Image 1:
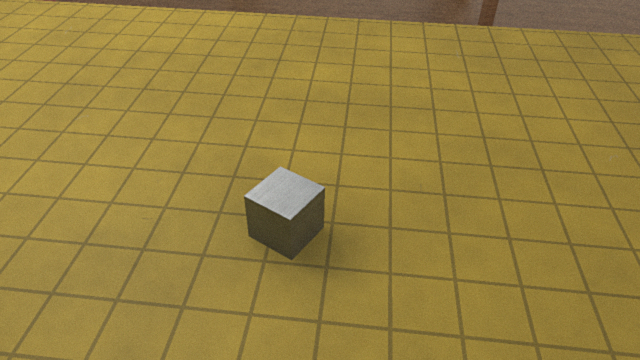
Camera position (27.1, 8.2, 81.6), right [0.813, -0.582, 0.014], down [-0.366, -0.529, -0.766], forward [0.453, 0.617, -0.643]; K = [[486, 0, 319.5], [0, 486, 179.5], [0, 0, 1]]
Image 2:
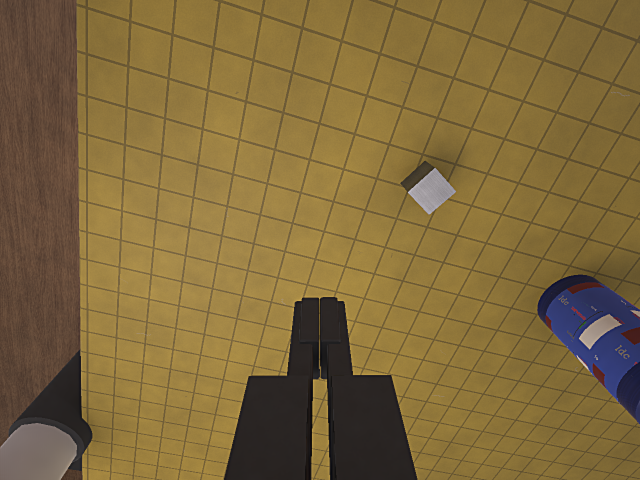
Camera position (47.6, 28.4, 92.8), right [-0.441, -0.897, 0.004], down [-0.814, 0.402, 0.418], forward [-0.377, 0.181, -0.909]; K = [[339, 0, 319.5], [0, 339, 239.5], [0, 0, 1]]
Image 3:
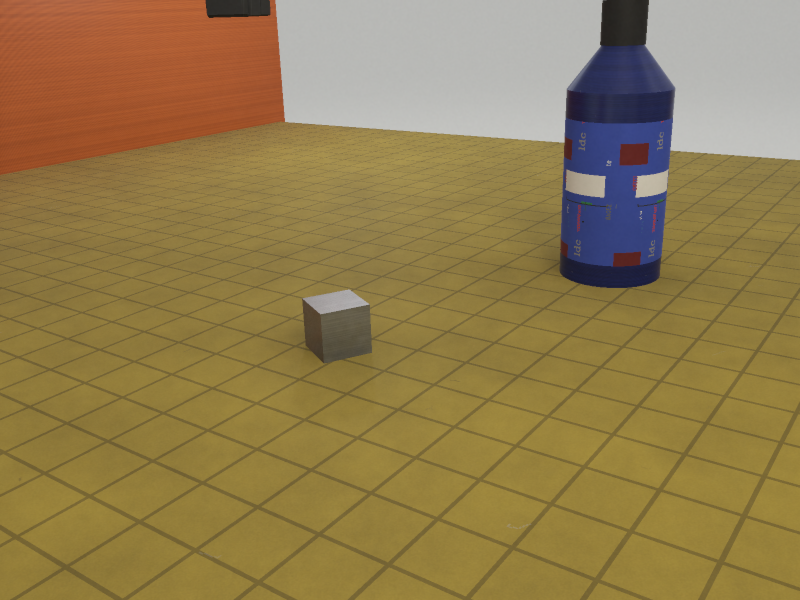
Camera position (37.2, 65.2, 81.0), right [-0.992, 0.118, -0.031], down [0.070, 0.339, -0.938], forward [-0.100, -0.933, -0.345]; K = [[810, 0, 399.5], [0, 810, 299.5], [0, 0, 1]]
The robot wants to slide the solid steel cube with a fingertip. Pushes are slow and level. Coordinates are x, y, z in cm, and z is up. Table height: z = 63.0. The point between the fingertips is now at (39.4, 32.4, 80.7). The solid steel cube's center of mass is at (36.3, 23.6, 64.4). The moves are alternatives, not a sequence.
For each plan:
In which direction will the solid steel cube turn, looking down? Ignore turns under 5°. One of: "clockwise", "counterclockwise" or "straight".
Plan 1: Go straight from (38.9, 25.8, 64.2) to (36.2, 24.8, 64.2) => counterclockwise
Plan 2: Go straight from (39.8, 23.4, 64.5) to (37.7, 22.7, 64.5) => clockwise
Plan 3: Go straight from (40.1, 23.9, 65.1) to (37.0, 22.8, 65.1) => clockwise
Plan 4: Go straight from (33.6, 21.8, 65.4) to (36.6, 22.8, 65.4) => counterclockwise
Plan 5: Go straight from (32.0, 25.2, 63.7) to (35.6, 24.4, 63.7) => clockwise
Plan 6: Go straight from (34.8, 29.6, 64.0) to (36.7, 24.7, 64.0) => clockwise
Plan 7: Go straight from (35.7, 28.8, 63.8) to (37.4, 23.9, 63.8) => clockwise
